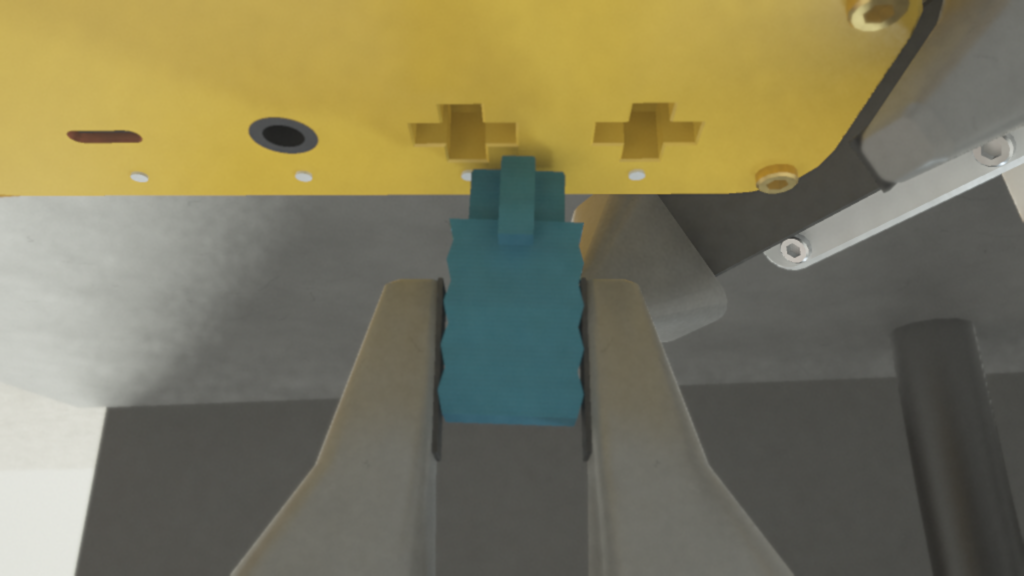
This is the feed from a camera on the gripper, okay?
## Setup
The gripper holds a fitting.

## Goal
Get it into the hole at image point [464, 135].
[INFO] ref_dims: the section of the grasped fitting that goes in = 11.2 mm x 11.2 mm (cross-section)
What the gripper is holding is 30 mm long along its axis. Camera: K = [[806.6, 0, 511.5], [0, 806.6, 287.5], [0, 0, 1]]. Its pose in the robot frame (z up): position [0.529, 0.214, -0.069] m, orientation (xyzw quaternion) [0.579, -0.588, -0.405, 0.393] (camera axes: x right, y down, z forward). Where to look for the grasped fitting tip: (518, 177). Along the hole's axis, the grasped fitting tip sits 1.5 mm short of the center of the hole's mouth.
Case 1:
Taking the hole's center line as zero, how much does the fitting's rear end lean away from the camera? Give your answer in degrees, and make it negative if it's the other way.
1
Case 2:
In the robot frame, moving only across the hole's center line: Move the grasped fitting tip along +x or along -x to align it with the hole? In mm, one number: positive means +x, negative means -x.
7.3
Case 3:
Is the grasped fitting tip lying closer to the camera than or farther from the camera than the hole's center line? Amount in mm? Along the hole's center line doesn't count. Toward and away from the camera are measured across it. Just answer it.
Farther, 6.9 mm
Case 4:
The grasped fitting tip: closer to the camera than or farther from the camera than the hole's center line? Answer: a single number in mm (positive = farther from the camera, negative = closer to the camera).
6.9
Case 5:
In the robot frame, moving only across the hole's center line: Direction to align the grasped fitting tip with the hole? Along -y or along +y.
+y
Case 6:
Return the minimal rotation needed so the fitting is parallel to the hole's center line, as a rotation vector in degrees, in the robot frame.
[2, 1, 0]
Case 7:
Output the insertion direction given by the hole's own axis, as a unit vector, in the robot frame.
[0.00, 0.00, -1.00]
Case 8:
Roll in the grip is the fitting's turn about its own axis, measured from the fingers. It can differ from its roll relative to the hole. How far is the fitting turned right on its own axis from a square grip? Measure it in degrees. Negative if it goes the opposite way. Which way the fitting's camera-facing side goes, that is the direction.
0
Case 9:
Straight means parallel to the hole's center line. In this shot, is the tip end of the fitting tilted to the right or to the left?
It's tilted to the right.
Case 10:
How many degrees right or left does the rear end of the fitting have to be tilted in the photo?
2° right.
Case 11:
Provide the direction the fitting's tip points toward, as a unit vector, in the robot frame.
[0.02, -0.03, -1.00]
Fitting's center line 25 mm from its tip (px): (511, 378)
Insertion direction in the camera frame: [0.01, -0.93, 0.36]
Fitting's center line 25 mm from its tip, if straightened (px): (517, 377)
